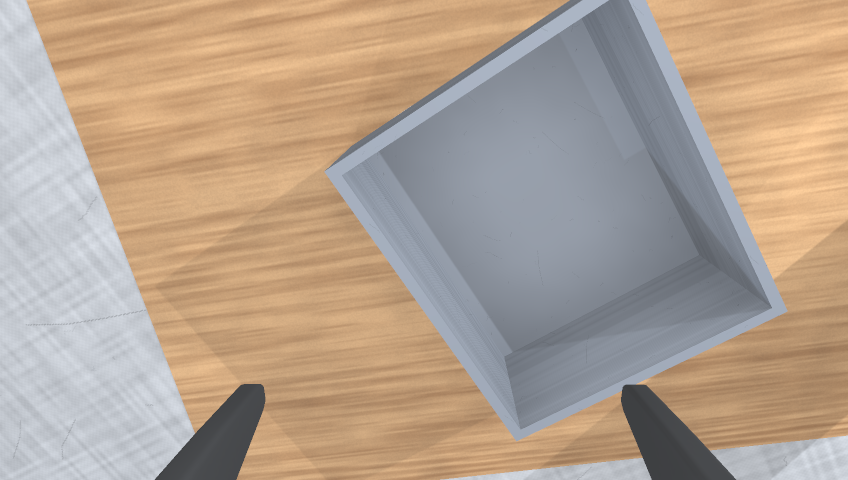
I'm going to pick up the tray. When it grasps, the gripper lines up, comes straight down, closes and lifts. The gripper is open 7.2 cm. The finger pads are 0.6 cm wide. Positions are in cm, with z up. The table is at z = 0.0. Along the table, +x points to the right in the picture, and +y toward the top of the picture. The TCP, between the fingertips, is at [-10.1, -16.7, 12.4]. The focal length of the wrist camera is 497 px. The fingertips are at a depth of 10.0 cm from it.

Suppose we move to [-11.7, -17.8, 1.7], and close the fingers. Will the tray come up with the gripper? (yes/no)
yes
